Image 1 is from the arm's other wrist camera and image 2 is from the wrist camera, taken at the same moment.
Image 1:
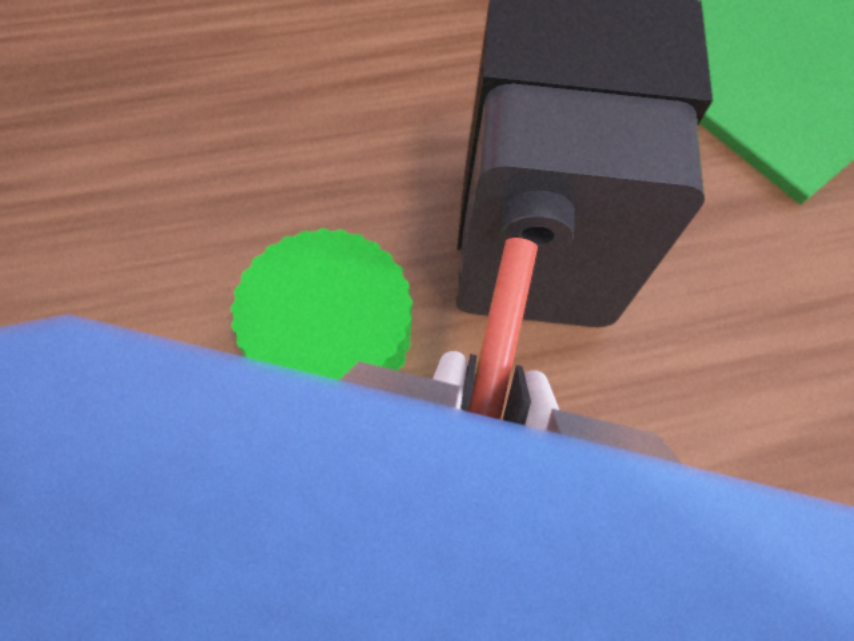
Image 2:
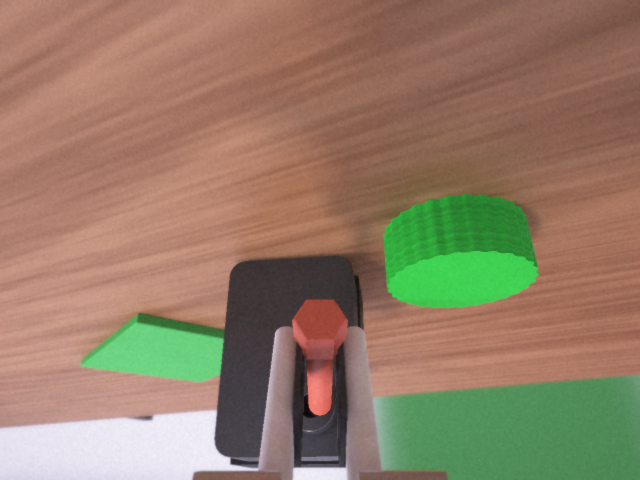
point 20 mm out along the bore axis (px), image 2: [301, 395]
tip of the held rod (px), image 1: [521, 244]
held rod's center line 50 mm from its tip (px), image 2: [319, 339]
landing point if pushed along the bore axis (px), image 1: [522, 235]
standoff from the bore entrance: 2.9 mm
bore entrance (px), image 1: [537, 236]
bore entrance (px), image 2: [310, 405]
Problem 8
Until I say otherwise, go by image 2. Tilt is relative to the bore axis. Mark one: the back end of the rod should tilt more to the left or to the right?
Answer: left
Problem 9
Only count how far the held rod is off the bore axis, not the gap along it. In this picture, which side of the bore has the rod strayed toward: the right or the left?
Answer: It has strayed toward the right.
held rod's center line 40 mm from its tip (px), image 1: [486, 401]
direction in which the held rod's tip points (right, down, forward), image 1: [0.24, -0.94, 0.24]
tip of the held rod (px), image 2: [319, 403]
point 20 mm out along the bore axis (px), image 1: [534, 308]
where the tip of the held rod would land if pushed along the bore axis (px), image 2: [321, 405]
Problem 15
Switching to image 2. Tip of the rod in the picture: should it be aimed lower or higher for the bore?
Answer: higher
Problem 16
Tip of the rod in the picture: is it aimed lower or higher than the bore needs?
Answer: lower
